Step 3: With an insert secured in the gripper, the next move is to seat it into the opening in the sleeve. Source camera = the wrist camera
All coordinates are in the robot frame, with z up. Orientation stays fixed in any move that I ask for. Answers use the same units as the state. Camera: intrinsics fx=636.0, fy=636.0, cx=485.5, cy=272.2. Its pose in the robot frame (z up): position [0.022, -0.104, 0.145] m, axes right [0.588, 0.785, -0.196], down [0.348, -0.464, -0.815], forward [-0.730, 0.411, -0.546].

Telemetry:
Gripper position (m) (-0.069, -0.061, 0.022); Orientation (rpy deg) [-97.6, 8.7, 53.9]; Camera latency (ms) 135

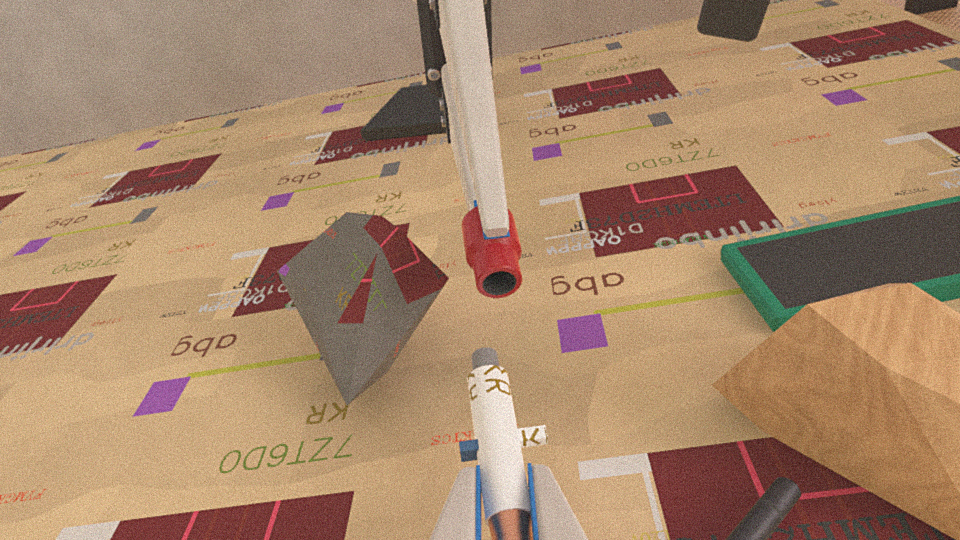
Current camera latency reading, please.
135 ms
